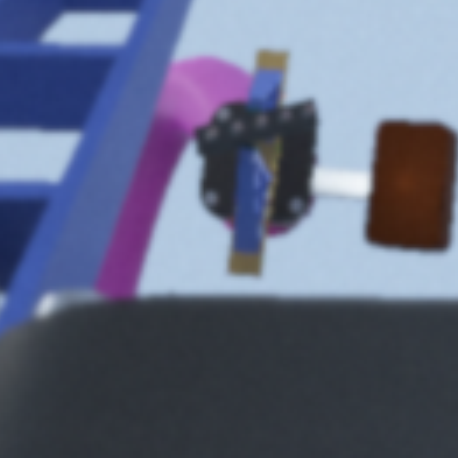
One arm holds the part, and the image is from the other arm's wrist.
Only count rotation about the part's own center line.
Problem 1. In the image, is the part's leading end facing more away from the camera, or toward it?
Toward
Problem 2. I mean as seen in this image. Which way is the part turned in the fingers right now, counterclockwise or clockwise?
Counterclockwise
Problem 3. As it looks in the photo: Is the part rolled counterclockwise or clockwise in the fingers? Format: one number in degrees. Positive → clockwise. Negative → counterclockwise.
-19
